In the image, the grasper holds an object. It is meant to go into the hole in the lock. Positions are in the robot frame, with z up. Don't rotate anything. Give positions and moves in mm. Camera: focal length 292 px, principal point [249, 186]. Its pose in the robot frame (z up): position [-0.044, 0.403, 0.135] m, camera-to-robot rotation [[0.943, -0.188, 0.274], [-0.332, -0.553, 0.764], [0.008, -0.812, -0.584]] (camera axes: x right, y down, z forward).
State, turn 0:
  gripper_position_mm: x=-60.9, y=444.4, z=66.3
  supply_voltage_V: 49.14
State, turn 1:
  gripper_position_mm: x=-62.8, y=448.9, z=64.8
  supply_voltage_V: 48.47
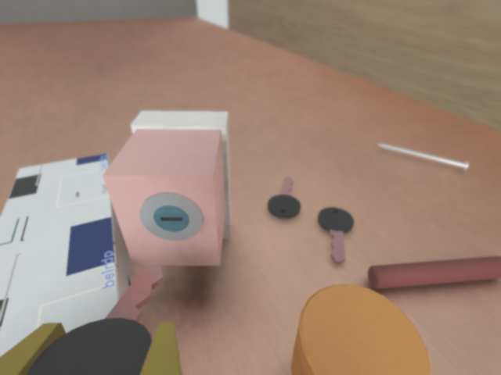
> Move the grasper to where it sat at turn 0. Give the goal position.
x=-60.9, y=444.4, z=66.3
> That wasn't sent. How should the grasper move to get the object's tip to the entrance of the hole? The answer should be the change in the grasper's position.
x=7.7, y=23.9, z=-0.1
